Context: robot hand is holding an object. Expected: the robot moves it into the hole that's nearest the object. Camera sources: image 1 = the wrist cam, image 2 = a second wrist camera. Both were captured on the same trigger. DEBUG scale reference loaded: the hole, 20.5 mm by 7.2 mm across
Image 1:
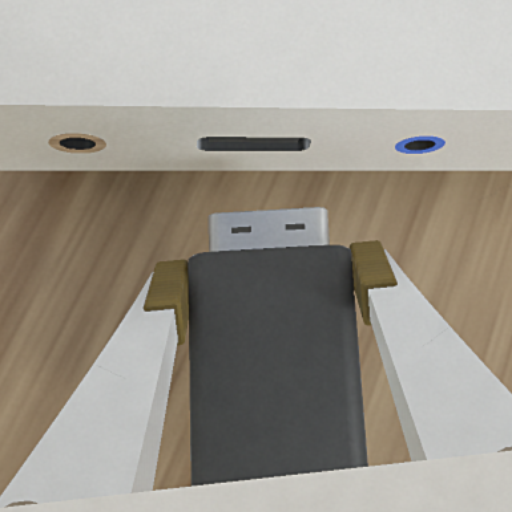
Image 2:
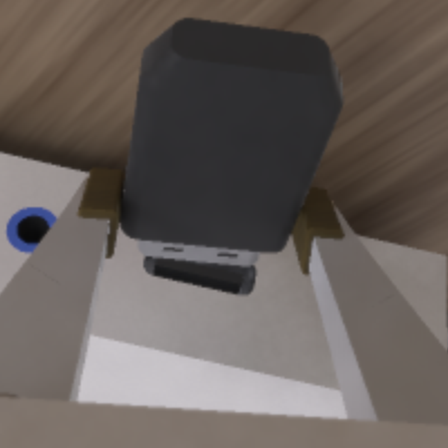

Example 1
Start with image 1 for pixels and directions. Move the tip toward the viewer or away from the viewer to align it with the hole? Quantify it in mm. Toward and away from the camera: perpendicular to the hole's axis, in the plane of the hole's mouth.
3.1 mm away
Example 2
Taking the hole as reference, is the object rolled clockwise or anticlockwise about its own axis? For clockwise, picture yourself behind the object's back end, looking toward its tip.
Anticlockwise
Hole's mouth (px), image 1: (254, 144)
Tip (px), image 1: (268, 214)
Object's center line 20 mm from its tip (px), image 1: (273, 334)
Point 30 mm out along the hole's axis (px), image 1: (258, 312)
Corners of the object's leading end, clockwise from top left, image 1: (206, 213), (327, 206), (326, 215), (210, 222)
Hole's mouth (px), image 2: (200, 267)
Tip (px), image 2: (198, 243)
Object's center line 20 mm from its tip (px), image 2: (217, 174)
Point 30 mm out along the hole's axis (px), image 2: (229, 178)
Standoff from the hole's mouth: 14.1 mm
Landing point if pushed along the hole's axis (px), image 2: (187, 281)
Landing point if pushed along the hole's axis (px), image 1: (265, 137)
